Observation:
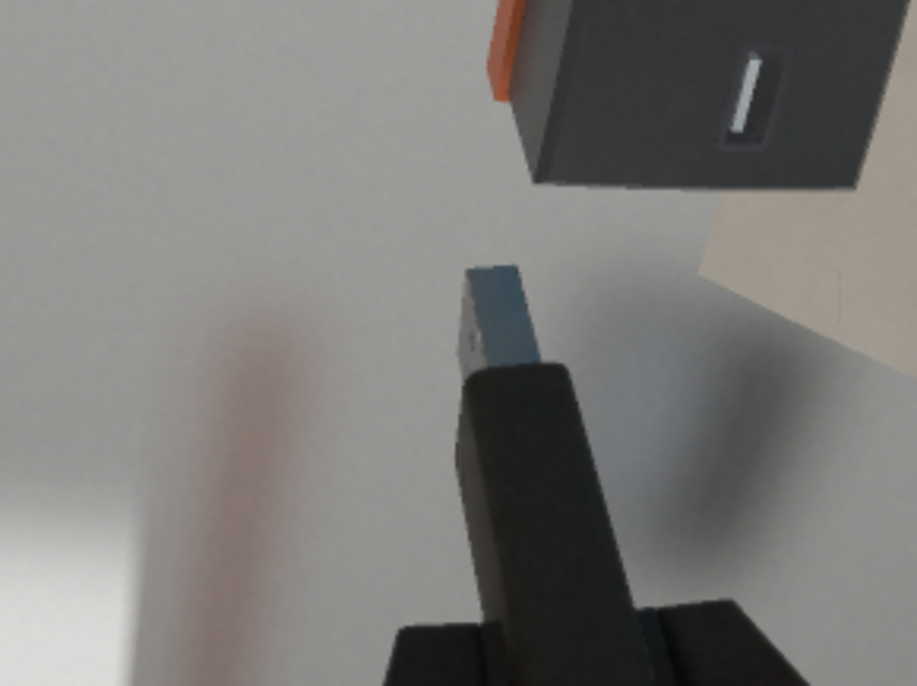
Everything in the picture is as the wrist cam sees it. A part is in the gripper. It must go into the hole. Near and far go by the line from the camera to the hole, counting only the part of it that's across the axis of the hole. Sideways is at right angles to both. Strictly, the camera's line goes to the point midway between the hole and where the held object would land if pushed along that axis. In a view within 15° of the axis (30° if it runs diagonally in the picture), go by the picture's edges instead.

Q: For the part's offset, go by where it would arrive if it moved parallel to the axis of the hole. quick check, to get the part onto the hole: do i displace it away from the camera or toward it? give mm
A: away from the camera, 15 mm
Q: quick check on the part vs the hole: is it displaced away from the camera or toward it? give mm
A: toward the camera, 15 mm
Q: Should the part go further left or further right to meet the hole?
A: right
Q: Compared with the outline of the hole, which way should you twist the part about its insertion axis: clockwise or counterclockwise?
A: Twist it clockwise.
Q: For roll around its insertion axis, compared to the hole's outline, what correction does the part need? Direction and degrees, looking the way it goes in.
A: Clockwise 8°
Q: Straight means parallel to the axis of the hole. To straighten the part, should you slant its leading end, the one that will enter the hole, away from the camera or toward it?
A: away
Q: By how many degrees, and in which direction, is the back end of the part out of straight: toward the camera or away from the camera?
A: 12°, away from the camera
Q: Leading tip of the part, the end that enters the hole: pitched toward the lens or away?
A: Toward the lens
